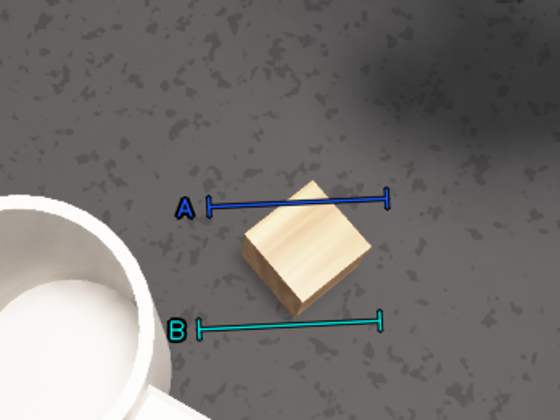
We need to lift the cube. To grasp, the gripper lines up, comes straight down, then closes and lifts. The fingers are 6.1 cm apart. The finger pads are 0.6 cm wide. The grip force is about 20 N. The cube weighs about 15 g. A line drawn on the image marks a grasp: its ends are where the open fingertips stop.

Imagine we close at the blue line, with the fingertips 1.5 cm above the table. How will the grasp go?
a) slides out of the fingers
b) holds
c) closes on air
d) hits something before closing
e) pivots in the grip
a
